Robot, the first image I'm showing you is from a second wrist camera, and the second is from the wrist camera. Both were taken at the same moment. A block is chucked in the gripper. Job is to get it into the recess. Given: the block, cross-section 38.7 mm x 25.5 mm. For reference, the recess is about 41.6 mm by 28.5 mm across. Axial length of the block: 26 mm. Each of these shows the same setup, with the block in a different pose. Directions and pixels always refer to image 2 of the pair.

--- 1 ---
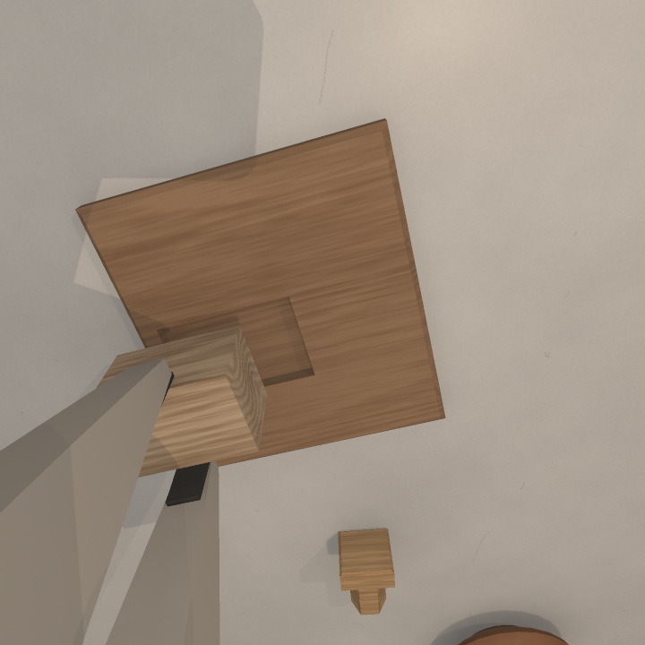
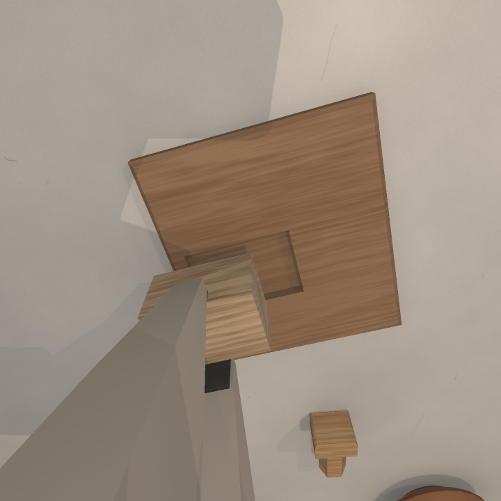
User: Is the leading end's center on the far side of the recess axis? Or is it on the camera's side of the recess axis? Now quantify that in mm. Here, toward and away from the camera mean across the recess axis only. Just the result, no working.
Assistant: far side, 7 mm
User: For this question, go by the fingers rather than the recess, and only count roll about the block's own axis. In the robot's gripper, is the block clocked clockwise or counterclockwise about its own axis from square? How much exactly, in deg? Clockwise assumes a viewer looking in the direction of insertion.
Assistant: 0.0 degrees
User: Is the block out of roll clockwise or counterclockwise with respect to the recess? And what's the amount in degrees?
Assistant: 0.0 degrees
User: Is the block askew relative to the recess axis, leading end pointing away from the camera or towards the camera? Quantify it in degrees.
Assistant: towards, 0.5 degrees
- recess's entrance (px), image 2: [245, 274]

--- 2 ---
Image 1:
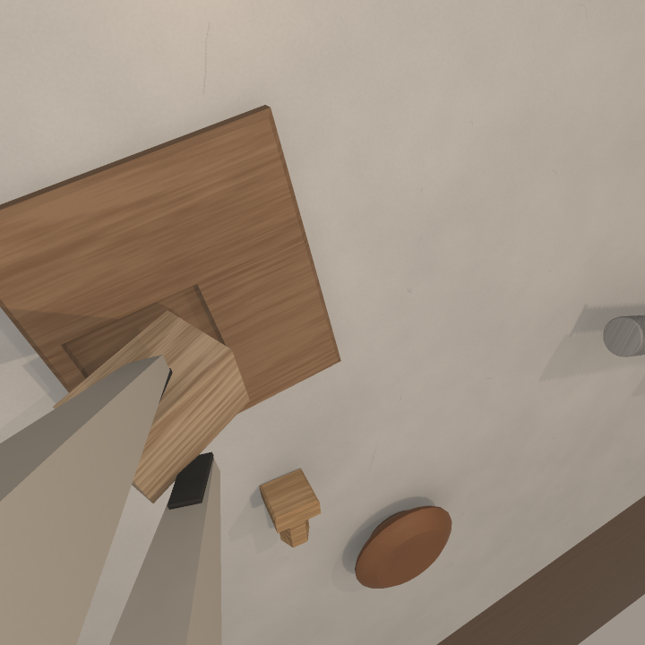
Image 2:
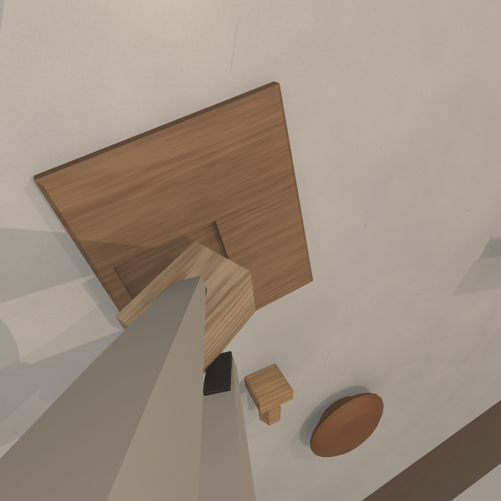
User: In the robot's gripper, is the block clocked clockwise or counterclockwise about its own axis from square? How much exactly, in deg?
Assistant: counterclockwise, 10.1 degrees
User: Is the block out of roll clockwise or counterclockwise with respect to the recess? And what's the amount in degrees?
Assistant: 0.0 degrees
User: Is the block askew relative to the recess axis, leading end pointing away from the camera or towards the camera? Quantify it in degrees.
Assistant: towards, 13.7 degrees
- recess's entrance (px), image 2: [178, 270]

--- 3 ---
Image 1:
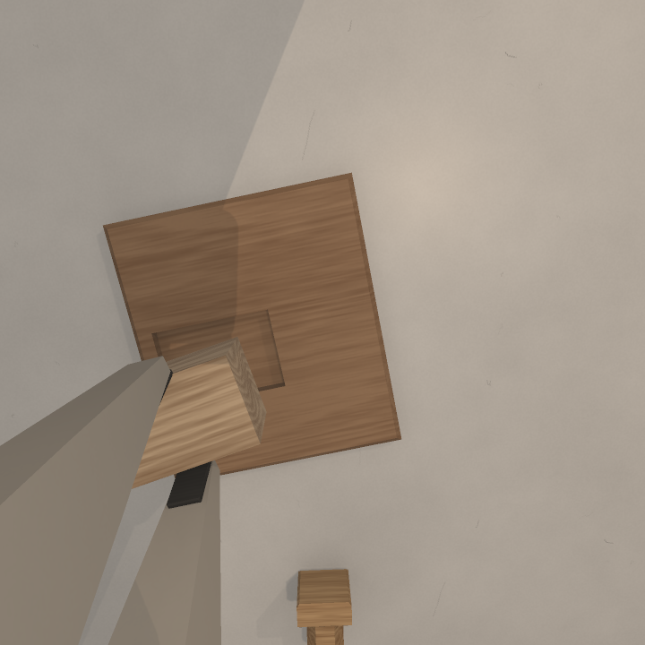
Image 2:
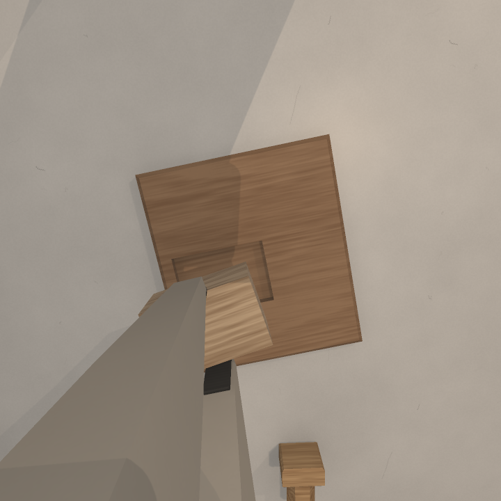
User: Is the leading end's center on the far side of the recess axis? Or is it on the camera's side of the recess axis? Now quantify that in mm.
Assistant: far side, 6 mm
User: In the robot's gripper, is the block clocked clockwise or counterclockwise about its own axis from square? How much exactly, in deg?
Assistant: counterclockwise, 2.3 degrees
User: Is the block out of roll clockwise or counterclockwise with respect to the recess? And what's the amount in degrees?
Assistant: counterclockwise, 7.5 degrees
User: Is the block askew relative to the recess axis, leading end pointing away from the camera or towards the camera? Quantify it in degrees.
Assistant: away, 2.4 degrees
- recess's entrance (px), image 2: [223, 279]
